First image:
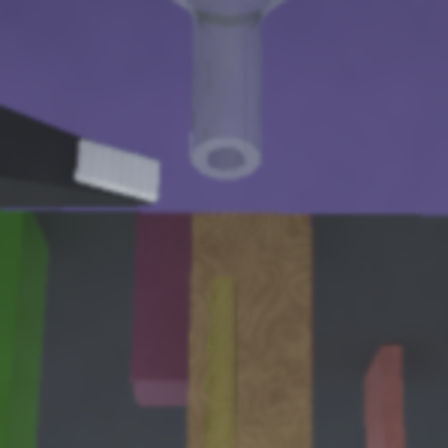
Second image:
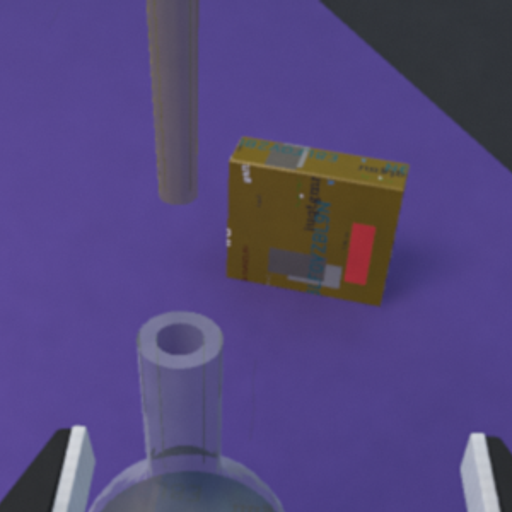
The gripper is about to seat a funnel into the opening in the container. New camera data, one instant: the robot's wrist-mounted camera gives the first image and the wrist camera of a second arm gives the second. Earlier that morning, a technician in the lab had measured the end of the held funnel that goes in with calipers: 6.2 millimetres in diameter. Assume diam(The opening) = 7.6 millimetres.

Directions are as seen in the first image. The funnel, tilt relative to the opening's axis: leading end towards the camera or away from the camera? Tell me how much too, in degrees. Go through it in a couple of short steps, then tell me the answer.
Leading end at (223, 282)
30 mm back along its center line: (220, 439)
If it were straight, that would be at (221, 439)
The difference has a component of 0.0 px towards the camera
At about 1.44 px/mm, that's 0.0 / 1.44 = 0.0 mm
Its rear end leans asin(0.0 / 30) = 0° that way
So: 0°
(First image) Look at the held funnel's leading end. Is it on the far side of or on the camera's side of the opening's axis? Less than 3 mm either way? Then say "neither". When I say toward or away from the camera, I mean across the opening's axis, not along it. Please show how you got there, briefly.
The first image: leading end at (223, 282), opening at (225, 159)
The second image: leading end at (178, 194), opening at (180, 338)
Let g be the gap along the axis, d the offset away from the first image's camera, and s the offset to the right in the first image
s ≈ 0.0 mm
In the first image it looks 21.2 mm out along the axis: 0.84 g + 0.55 d = 21.2
In the second image it looks 0.4 mm across the axis (right is positive): 0.96 d - 0.27 s = 0.4
Solving: g = 25.0 mm, d = 0.4 mm
So: neither
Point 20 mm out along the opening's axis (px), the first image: (224, 255)
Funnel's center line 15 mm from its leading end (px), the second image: (175, 82)
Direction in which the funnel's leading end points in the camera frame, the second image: [-0.05, 0.69, 0.72]
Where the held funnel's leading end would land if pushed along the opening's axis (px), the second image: (182, 338)
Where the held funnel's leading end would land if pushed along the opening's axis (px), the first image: (225, 160)
